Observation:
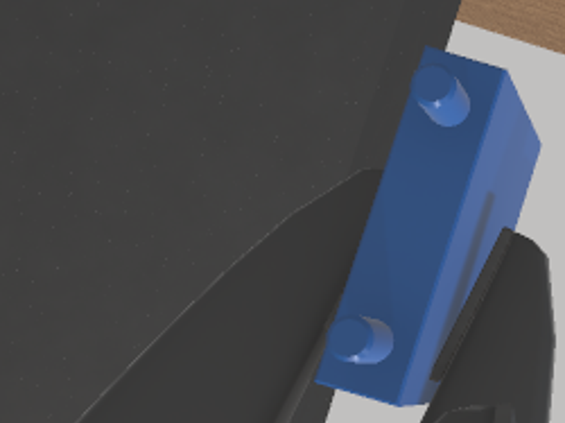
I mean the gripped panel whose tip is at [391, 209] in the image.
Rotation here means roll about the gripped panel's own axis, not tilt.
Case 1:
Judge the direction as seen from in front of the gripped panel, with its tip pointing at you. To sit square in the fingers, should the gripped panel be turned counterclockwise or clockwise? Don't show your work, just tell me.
Clockwise
